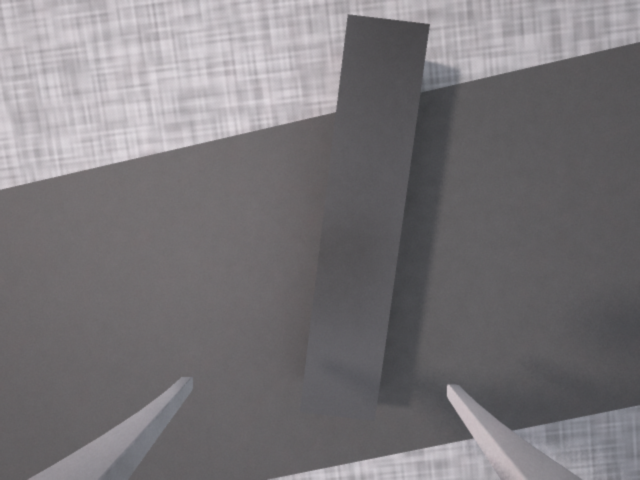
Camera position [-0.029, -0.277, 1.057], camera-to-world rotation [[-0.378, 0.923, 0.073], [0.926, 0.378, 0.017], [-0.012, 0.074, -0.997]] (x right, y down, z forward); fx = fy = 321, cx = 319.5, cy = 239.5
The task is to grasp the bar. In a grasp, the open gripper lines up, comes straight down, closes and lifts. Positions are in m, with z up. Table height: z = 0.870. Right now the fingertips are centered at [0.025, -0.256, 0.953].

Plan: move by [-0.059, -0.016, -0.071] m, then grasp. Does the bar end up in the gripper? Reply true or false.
true

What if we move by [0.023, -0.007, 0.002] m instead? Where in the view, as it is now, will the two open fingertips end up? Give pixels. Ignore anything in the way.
[148, 438] and [401, 446]

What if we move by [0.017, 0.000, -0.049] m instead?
[221, 361] and [394, 366]

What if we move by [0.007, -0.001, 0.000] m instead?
[181, 400] and [434, 407]
